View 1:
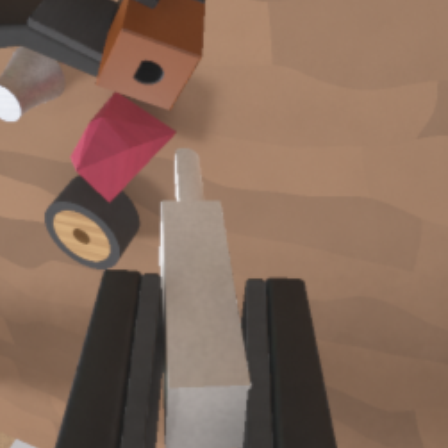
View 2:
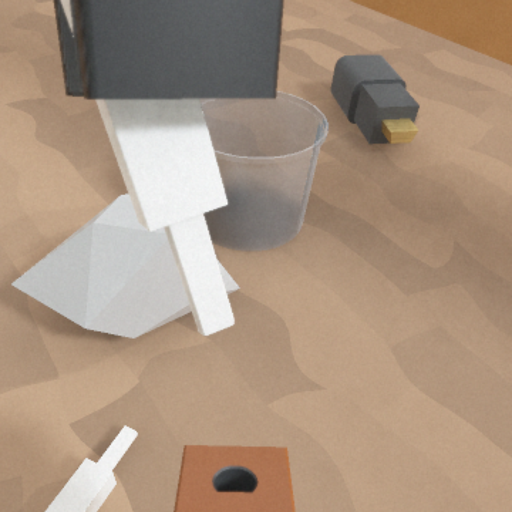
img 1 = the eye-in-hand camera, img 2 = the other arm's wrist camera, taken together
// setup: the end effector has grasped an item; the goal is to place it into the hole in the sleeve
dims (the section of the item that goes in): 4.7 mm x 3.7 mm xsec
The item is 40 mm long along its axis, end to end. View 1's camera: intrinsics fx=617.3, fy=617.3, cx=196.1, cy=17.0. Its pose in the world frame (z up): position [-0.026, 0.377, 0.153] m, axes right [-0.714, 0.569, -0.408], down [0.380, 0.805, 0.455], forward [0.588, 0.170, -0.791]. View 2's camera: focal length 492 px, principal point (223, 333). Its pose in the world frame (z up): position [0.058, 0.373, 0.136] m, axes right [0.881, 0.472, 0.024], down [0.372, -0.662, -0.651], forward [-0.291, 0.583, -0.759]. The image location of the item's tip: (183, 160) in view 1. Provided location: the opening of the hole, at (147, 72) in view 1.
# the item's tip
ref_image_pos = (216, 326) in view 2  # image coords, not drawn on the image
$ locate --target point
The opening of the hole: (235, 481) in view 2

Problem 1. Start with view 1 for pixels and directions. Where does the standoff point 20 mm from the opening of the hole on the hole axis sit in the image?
(133, 162)
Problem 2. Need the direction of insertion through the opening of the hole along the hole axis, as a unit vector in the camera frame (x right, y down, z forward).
[0.04, -0.61, 0.79]
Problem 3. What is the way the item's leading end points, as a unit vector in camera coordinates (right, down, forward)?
[-0.07, -0.40, 0.91]
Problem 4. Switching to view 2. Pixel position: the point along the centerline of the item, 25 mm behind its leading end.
(151, 117)
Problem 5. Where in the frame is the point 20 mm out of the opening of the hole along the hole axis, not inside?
(237, 344)
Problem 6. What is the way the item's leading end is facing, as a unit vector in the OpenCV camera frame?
[0.27, 0.87, 0.42]
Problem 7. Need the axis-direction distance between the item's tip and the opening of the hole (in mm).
18.7 mm
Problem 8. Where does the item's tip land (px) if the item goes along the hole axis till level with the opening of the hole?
(217, 444)
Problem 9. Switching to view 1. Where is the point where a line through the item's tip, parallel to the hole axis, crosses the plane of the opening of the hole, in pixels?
(190, 76)
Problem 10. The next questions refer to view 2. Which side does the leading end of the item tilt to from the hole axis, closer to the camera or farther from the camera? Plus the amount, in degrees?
closer, 1°
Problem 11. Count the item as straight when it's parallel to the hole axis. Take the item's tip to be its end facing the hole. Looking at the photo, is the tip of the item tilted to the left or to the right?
To the right.
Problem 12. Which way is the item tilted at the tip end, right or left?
Right
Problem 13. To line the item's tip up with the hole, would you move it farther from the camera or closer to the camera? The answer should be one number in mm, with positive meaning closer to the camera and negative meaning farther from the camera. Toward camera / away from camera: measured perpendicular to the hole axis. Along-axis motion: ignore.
7.2
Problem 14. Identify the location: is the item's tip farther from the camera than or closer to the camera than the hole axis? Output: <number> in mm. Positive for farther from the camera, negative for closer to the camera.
7.2
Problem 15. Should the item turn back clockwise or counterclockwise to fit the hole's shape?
clockwise
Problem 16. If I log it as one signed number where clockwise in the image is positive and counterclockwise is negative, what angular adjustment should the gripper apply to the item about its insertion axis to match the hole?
20°
